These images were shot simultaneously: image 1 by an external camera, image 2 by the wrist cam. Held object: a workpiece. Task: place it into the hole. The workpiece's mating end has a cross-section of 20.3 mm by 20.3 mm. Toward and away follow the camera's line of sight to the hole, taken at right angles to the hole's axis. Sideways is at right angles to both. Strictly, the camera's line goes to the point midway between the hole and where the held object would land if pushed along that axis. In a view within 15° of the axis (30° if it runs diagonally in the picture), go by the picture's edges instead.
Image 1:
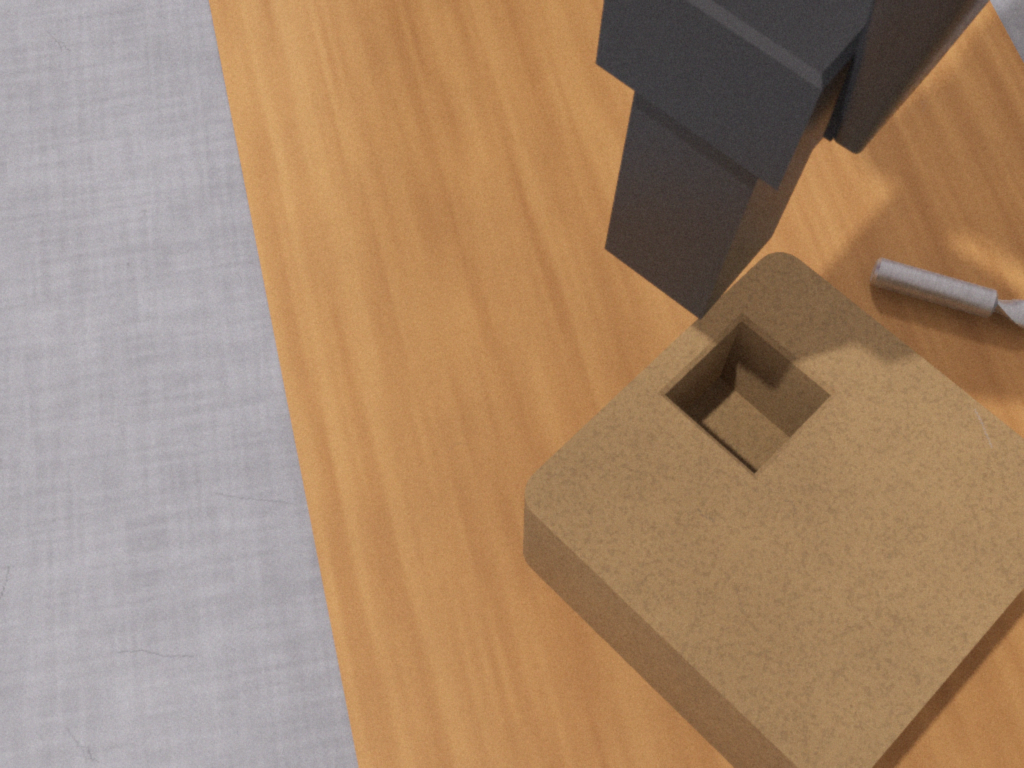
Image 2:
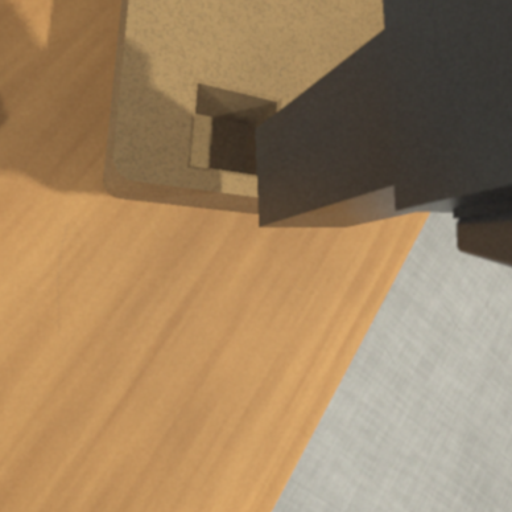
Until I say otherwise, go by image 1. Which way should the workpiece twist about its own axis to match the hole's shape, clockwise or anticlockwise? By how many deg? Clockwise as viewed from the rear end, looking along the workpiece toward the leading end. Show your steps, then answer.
Across its leading end, its midline runs from (641, 208) to (736, 277)
Matched to the hole, that would run from (644, 205) to (733, 281)
So it's rolled about 5° anticlockwise
So: Clockwise, 5°
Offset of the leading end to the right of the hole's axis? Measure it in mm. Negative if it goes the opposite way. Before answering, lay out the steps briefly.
Leading end at (688, 242), hole at (748, 393)
Gap along the axis ≈ 38.8 mm
Pushed straight in, it lands at (661, 342)
Its miss has a component of 99.1 px to the left
Scale that way ≈ 5.1 px/mm
Offset = 99.1 / 5.1 = 19.4 mm
So: -19.4
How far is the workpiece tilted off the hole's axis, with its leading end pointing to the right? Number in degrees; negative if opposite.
-2
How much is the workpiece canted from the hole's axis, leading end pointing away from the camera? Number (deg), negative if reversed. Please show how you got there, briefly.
Leading end at (688, 242)
50 mm back along its center line: (748, 62)
If it were straight, that would be at (741, 45)
The difference has a component of 13.3 px nearer to the camera
At about 6.14 px/mm, that's 13.3 / 6.14 = 2.2 mm
Its rear end leans asin(2.2 / 50) = 3° that way, so its leading end points further from the camera
So: 3
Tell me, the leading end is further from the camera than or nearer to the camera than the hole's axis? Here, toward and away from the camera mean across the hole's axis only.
Further
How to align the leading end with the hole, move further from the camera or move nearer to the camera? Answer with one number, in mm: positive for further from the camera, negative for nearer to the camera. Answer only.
-4.1
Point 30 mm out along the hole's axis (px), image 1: (781, 324)
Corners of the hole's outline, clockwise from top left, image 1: (665, 392), (742, 318), (832, 393), (755, 472)
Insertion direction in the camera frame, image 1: [0.00, 0.40, 0.91]
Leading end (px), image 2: (302, 180)
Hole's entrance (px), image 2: (237, 131)
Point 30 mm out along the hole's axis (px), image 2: (275, 100)
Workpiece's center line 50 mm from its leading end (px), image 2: (468, 107)
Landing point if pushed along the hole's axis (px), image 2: (246, 200)
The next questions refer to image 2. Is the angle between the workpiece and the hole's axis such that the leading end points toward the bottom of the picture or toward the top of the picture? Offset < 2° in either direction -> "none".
none
